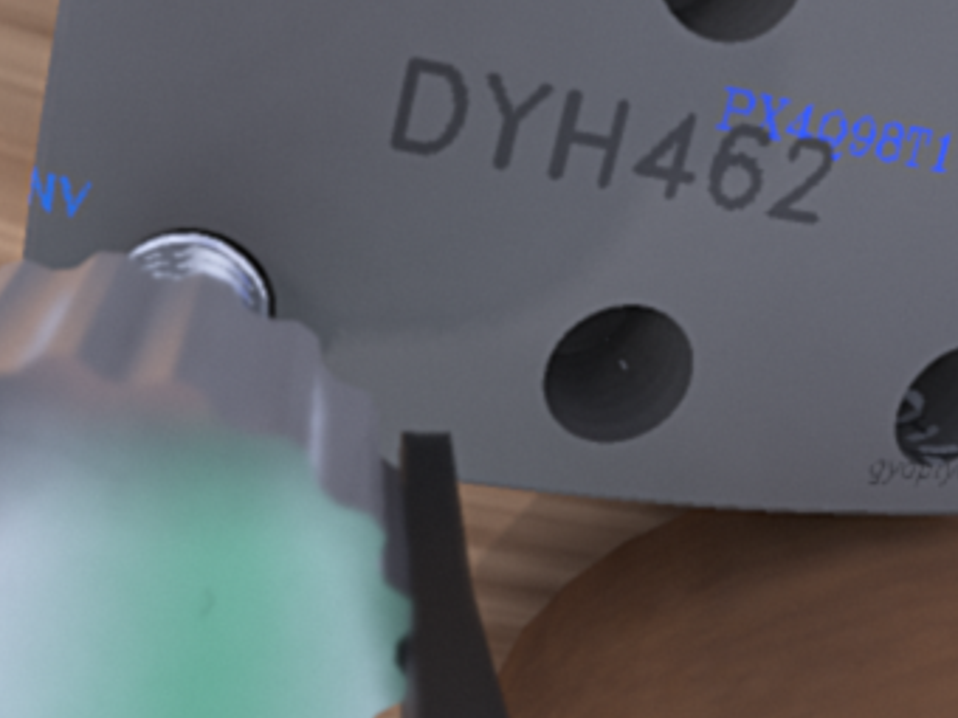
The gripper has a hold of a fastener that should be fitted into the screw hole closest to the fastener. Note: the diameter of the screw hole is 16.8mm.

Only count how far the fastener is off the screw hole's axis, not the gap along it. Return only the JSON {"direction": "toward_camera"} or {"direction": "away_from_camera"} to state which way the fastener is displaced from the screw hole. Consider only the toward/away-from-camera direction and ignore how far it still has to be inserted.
{"direction": "toward_camera"}
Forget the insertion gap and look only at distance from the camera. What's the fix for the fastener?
Move it away from the camera.
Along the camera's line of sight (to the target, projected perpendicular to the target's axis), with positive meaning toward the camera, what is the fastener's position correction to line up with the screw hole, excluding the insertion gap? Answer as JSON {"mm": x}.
{"mm": -1.4}
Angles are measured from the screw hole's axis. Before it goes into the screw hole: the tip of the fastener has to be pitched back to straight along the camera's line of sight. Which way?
Away from the lens
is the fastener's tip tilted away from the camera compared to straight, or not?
no
